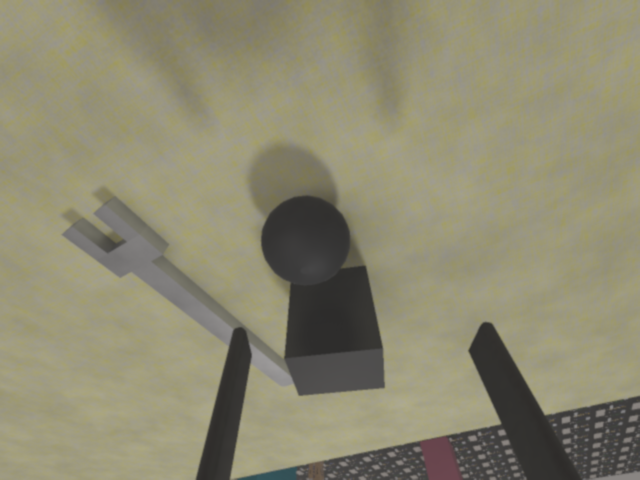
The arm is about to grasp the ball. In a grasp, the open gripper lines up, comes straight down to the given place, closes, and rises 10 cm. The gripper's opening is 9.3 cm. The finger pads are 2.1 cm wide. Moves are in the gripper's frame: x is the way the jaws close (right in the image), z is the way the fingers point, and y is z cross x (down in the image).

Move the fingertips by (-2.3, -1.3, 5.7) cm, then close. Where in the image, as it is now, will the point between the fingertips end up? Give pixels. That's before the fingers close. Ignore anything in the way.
(307, 234)

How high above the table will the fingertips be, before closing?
4.1 cm

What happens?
It slips out of the fingers as they lift.
